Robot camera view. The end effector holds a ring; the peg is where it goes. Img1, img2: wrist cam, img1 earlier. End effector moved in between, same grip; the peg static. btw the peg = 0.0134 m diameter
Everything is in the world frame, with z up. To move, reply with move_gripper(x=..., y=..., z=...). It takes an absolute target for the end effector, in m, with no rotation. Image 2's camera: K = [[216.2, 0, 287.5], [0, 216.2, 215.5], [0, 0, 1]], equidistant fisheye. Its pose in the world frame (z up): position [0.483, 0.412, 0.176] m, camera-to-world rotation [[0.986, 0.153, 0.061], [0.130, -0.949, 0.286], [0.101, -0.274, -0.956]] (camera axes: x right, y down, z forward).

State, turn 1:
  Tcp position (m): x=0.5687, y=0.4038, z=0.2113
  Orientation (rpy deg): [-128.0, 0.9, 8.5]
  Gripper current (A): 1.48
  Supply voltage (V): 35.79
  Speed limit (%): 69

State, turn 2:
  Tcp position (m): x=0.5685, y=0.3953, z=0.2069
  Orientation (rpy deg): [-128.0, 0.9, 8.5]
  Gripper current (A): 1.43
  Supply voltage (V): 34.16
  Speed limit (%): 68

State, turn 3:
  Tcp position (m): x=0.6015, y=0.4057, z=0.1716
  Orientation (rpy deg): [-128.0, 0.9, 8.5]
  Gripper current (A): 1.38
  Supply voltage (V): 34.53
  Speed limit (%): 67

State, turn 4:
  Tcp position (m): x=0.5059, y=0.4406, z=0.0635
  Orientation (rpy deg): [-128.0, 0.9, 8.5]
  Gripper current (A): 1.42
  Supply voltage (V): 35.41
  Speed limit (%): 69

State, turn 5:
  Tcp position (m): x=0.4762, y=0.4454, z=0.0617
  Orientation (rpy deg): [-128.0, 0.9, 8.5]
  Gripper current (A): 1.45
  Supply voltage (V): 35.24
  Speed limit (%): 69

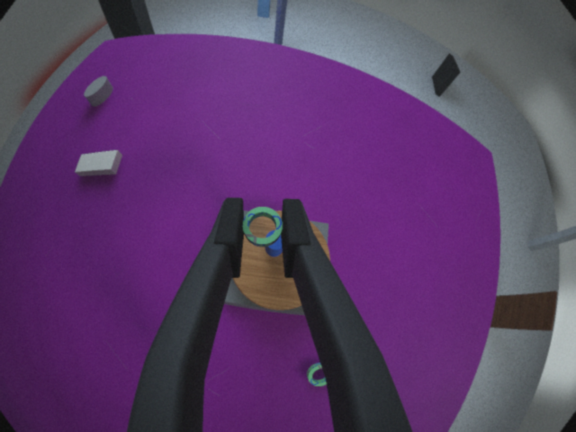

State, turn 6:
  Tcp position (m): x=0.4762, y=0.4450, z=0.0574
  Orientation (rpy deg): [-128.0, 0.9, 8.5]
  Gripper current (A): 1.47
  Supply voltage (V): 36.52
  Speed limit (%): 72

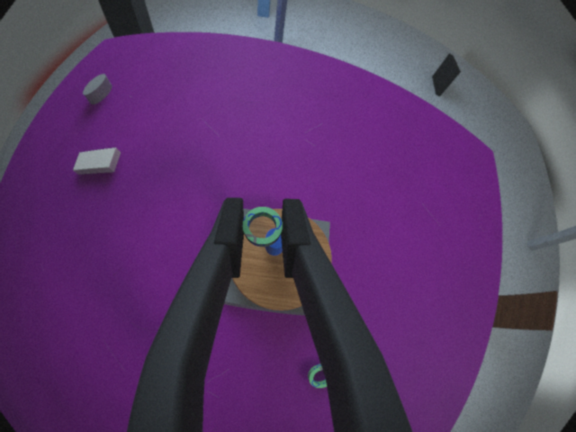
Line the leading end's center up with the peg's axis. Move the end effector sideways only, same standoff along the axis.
move_gripper(x=0.4850, y=0.4454, z=0.0574)
